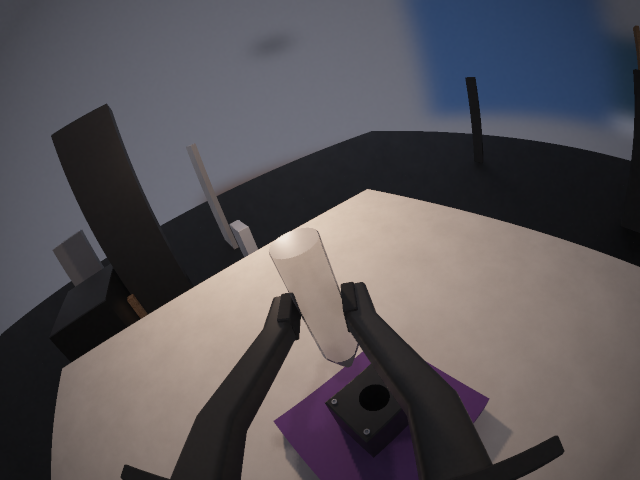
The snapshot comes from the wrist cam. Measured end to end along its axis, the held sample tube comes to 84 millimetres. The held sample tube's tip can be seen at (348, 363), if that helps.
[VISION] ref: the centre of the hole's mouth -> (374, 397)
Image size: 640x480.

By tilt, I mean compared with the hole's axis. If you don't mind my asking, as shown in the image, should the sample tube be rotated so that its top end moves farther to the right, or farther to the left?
Its top end should move 3° farther to the right.
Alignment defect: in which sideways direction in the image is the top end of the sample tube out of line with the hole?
Left
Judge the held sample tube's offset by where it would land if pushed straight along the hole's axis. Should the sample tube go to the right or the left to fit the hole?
It should go to the right.
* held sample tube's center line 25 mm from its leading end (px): (336, 338)
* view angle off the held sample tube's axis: 35°
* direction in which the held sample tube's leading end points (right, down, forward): [0.31, 0.82, 0.49]
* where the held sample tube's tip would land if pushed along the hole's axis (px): (361, 401)
